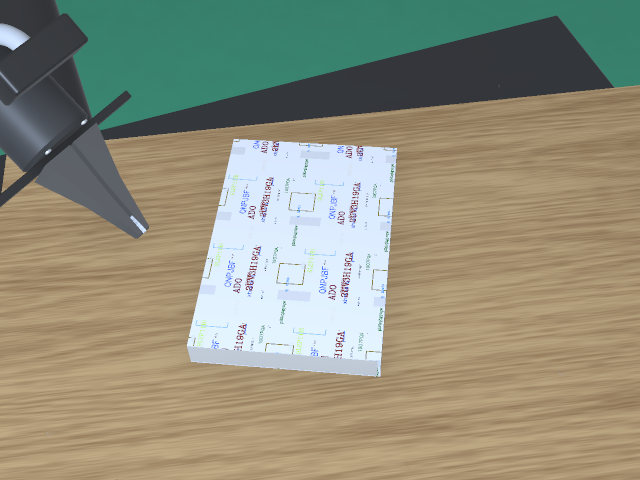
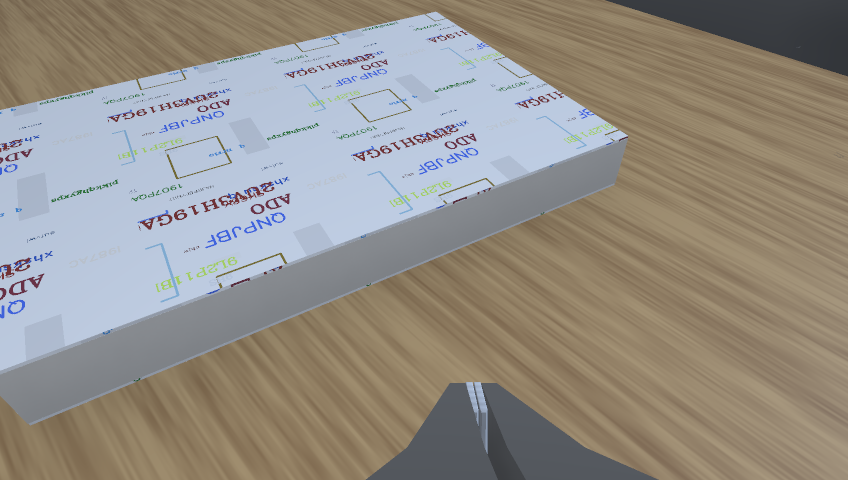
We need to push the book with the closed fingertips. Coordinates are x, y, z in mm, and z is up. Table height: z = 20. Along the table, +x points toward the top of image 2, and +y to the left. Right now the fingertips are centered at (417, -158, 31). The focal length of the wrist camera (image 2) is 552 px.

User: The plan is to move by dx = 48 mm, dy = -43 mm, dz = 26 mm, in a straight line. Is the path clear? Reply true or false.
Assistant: true
